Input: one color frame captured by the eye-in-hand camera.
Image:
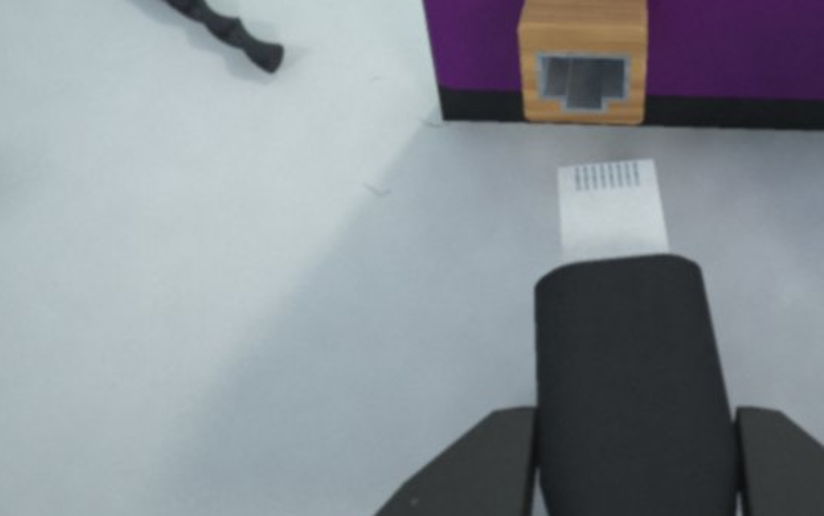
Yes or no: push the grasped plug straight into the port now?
No. Swing the grasped plug's tail end 8° left and 9° closer to the camera, pivoting on its leading end. Roll it 2° clockwise, as seen from its tail end. Move the grasped plug 4 mm left and 1 mm closer to the camera. Then push it straight in.
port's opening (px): (583, 77)
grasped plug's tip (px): (606, 178)
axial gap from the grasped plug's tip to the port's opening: 20 mm
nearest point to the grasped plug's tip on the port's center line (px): (573, 171)
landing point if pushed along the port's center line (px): (610, 84)
